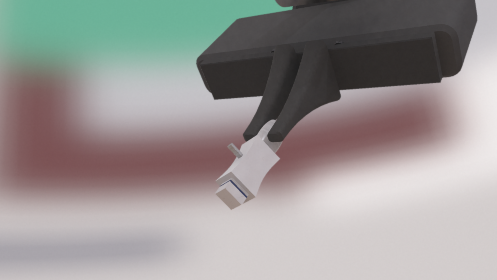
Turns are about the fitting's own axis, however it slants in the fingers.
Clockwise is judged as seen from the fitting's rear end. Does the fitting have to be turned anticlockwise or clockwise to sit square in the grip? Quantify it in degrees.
Anticlockwise, 27.2°
